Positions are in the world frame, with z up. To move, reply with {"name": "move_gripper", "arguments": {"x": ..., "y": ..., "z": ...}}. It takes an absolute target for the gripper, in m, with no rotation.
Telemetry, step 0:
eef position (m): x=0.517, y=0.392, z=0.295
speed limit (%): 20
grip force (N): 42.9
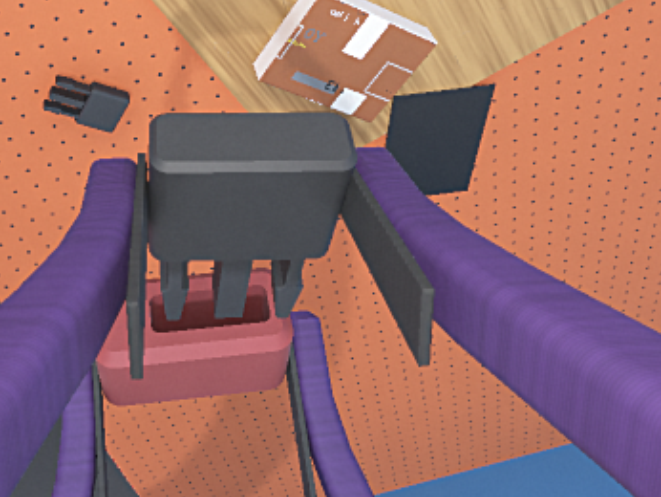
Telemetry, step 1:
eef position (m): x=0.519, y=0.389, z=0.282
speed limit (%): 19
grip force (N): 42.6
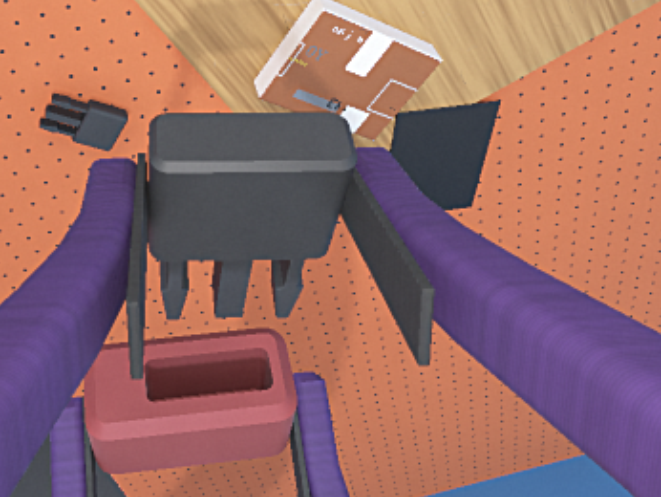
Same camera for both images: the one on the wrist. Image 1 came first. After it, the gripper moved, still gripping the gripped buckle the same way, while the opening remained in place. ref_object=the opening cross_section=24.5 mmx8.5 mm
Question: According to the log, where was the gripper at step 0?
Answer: x=0.517, y=0.392, z=0.295
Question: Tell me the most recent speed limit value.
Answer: 19%
